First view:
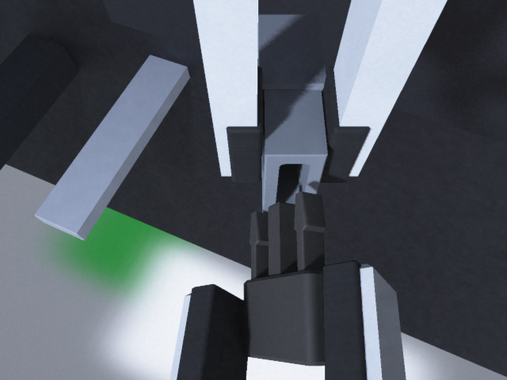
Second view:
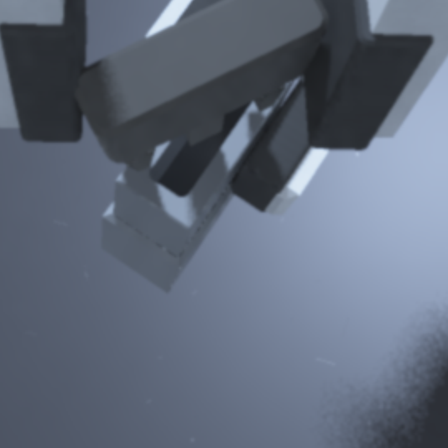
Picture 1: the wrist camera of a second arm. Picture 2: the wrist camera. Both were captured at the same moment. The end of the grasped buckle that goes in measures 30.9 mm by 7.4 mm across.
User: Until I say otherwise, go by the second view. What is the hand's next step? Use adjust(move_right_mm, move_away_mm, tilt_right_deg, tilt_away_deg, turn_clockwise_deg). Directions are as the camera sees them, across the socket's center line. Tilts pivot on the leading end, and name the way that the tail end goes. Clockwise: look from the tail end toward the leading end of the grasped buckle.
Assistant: adjust(2.6, 2.1, 3, 11, -30)
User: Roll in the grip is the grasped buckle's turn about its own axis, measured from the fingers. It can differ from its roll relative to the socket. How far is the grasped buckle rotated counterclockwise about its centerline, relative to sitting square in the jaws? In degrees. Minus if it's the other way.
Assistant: +27
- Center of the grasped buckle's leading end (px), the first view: [283, 205]
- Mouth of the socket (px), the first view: [290, 192]
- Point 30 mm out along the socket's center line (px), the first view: [295, 291]
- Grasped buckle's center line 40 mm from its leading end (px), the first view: [286, 345]
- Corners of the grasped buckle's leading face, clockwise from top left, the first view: [250, 213], [301, 191], [322, 195], [269, 216]
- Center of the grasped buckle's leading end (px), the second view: [197, 121]
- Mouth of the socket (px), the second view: [212, 121]
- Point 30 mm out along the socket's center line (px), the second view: [238, 49]
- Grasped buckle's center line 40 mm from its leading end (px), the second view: [199, 59]
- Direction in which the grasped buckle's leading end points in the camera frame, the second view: [0.06, 0.15, 0.99]
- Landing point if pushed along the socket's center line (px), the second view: [195, 126]
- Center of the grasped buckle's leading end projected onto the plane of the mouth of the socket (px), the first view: [283, 197]
